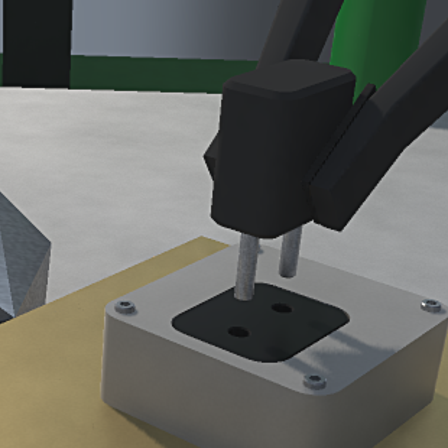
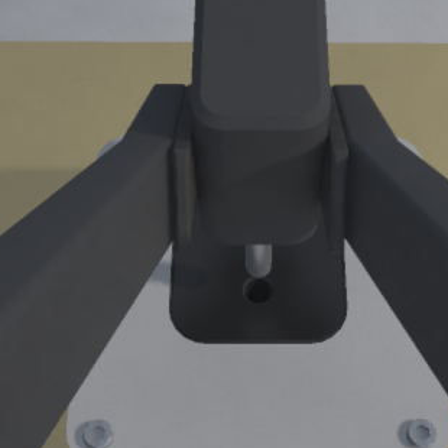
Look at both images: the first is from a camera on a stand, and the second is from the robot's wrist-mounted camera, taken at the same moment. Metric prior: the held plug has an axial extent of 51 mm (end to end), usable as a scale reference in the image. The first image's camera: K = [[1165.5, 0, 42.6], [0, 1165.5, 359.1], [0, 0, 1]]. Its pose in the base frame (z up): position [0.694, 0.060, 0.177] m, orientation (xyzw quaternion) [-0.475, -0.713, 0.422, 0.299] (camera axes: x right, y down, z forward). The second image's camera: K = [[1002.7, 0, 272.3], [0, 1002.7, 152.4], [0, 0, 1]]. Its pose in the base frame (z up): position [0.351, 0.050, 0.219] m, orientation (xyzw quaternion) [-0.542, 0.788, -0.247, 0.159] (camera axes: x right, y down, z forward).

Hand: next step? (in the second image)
It's lined up and straight, so guide it straight in.
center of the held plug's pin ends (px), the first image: (265,286)
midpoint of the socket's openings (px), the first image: (261,319)
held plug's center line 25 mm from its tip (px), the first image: (277,187)
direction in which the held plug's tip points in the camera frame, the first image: [-0.02, 0.88, 0.47]
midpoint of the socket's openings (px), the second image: (258,244)
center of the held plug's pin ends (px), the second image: (258,220)
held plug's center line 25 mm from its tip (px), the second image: (259,139)
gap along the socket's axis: 9 mm
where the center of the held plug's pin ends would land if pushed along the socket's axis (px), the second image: (258,244)
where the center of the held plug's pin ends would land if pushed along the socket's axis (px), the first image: (261,319)
